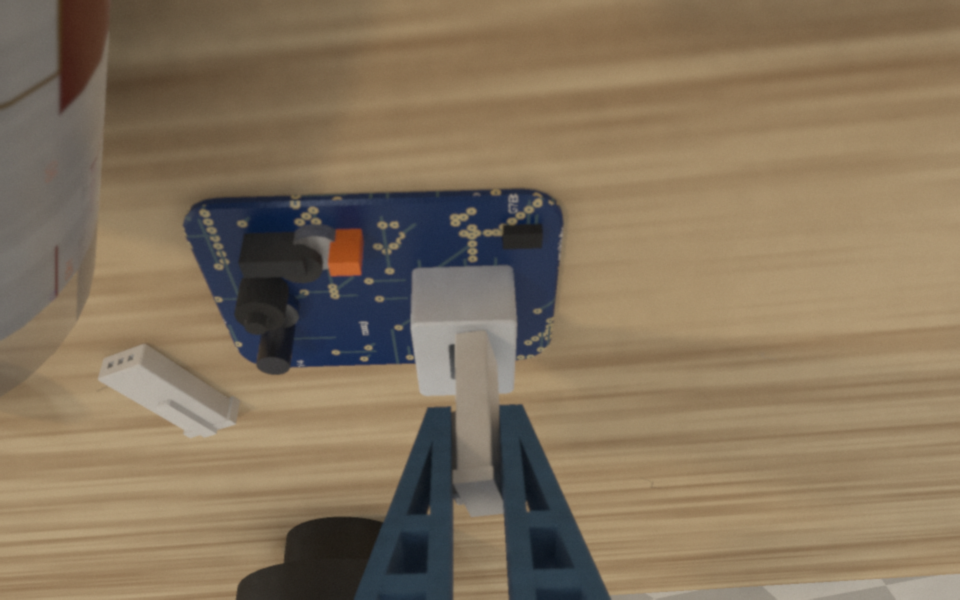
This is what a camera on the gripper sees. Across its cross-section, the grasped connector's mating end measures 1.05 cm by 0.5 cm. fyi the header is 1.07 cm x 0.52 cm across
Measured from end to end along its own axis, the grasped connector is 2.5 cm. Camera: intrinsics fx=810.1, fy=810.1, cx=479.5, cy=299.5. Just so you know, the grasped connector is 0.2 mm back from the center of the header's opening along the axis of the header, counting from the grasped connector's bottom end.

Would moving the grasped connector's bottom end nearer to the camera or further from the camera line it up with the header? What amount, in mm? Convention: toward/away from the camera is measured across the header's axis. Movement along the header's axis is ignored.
4 mm further
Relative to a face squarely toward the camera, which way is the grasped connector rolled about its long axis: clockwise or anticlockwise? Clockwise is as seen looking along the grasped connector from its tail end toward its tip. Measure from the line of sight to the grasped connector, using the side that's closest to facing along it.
anticlockwise
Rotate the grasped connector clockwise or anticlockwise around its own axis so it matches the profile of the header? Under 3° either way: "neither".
clockwise
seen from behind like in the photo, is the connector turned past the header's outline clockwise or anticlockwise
anticlockwise
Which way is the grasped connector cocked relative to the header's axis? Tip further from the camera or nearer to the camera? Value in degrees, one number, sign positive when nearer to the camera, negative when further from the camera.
0.0
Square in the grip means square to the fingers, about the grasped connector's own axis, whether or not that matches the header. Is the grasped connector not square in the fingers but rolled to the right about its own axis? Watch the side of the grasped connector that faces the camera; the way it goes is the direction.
no
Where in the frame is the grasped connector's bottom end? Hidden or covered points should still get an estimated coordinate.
(476, 348)
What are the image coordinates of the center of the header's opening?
(465, 361)
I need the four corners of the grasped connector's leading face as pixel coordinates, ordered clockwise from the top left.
(454, 332), (485, 328), (497, 363), (467, 367)
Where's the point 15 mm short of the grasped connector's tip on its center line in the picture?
(479, 433)
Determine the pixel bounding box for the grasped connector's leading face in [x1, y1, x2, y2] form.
[454, 328, 497, 367]
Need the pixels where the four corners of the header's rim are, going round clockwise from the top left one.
(448, 344), (481, 343), (481, 378), (450, 379)
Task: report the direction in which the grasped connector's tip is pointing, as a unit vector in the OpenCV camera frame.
[-0.03, -0.80, 0.60]
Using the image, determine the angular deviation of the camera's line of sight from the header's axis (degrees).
57.4
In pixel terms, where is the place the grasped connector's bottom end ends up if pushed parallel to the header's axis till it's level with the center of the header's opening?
(476, 347)
